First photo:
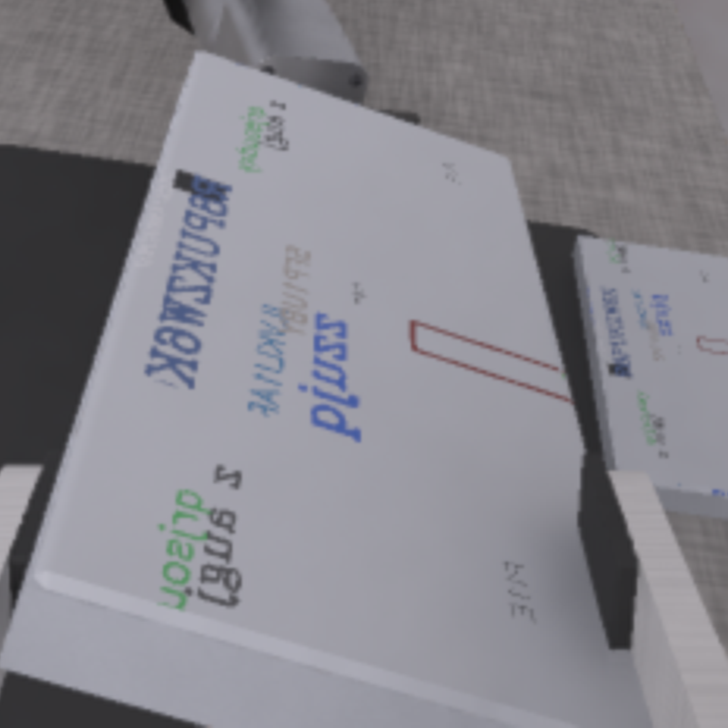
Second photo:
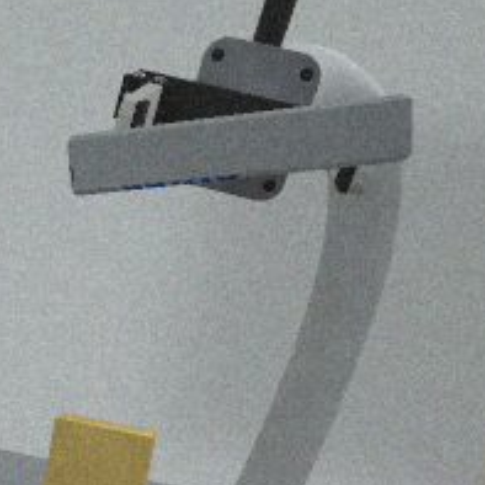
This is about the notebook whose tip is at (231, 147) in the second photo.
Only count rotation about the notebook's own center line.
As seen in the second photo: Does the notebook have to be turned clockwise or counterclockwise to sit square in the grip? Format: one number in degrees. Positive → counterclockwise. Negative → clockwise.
-20

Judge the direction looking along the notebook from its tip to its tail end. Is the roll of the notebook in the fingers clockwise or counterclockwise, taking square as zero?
counterclockwise

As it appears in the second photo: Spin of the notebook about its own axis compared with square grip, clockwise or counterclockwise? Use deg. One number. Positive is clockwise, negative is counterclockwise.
-20

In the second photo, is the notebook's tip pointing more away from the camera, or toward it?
toward
